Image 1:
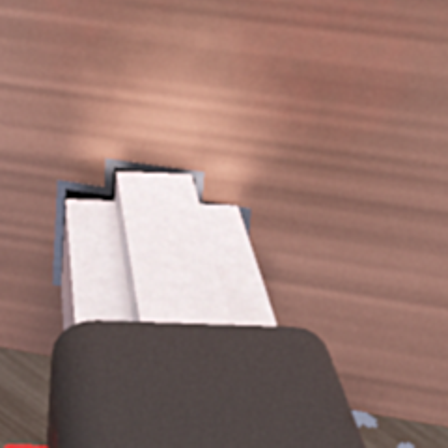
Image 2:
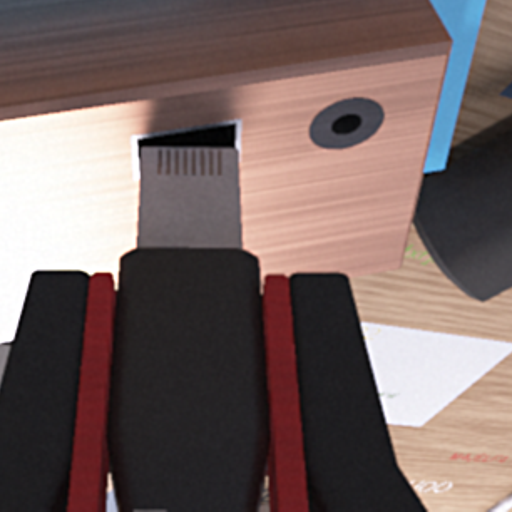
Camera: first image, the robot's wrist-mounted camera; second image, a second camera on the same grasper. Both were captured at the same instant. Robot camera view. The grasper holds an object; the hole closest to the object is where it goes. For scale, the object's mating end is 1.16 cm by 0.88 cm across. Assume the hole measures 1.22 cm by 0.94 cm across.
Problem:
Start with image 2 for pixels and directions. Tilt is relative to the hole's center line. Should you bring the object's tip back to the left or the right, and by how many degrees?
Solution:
The left, 11°
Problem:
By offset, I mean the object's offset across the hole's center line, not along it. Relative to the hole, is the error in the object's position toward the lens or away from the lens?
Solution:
Away from the lens
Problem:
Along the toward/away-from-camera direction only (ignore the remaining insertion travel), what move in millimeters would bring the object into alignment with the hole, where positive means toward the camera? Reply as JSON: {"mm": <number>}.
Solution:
{"mm": 1.1}
